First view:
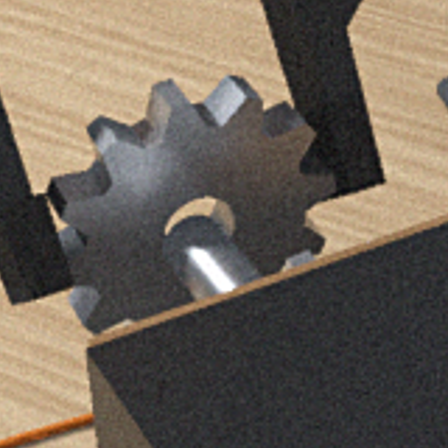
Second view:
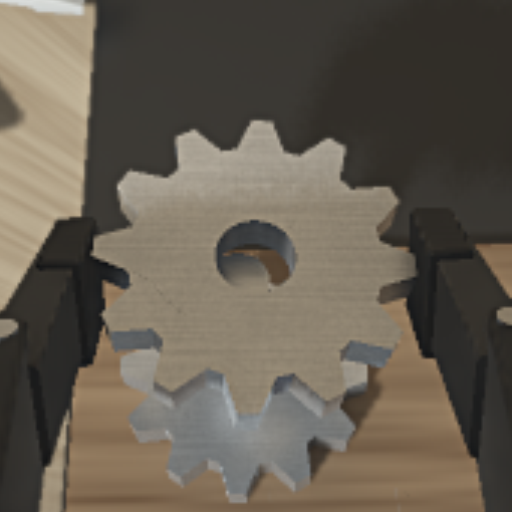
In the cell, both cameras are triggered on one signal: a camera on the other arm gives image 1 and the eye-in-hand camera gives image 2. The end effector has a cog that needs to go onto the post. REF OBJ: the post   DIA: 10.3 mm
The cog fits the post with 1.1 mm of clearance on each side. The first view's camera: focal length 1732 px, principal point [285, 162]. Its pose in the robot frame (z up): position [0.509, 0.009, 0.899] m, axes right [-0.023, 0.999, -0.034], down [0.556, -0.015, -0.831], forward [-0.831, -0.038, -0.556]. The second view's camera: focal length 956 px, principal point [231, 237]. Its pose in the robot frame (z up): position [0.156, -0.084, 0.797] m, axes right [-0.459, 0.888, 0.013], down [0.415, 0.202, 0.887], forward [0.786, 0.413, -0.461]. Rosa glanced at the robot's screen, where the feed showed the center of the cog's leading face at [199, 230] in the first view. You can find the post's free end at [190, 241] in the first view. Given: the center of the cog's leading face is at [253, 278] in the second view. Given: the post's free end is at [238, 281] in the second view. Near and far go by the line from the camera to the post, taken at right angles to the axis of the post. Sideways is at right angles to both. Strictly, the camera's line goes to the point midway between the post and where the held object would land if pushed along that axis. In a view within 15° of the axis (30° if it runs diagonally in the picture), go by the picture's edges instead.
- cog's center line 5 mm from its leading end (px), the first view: [188, 214]
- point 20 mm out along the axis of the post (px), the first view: [141, 182]
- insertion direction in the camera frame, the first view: [0.47, 0.48, -0.74]
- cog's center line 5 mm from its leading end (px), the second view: [254, 264]
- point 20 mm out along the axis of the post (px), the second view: [234, 223]
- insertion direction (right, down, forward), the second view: [0.03, 0.46, 0.89]
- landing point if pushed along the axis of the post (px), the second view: [253, 282]
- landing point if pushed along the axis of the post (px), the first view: [204, 235]
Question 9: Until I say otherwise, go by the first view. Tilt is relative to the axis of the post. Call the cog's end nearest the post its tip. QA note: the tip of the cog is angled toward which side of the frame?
Left
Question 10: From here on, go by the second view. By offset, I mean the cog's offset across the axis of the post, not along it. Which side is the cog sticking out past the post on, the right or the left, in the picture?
right
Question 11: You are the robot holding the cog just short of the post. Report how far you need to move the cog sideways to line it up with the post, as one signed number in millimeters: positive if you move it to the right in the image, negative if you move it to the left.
-2 mm
